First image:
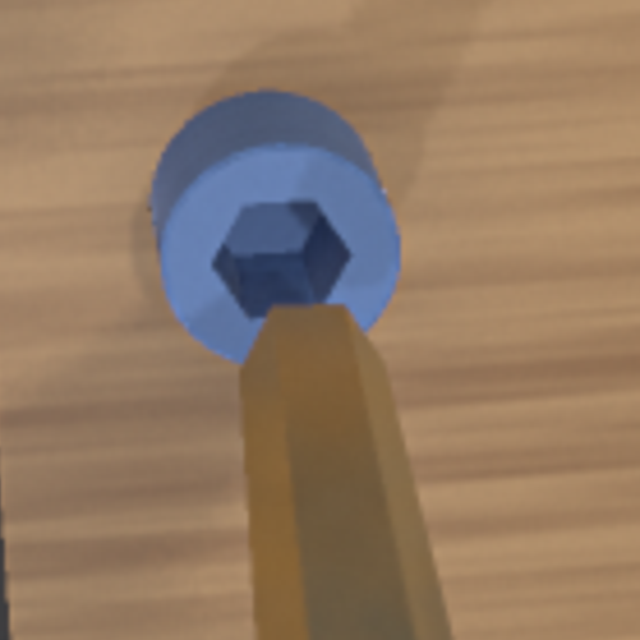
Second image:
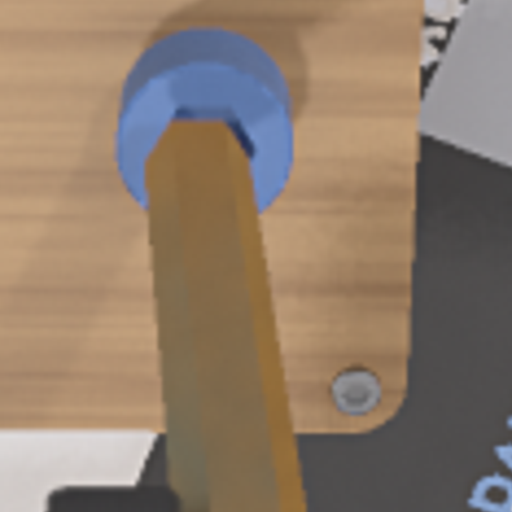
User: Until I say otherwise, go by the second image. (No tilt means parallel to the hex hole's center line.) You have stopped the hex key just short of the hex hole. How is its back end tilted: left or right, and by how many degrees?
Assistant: Right, 4°
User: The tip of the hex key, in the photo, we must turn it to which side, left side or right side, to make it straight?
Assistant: right
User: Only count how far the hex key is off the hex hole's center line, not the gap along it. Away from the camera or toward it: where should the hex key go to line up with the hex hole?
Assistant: Away from it
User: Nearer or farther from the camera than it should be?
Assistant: nearer
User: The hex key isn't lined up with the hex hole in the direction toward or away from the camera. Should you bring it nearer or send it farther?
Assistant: Farther
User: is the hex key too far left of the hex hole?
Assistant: yes
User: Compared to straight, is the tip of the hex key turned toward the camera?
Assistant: Yes
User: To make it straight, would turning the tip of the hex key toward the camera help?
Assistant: No
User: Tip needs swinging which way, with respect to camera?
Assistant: Away from the camera.
